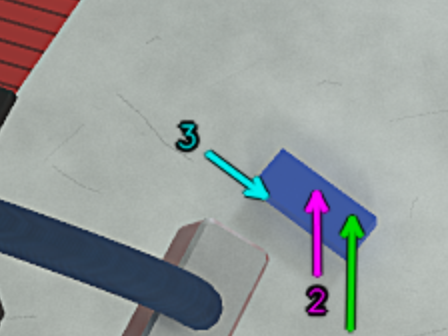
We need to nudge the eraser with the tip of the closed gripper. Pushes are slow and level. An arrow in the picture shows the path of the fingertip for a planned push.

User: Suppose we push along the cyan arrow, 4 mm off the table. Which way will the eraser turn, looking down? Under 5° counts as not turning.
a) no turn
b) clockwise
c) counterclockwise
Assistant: c
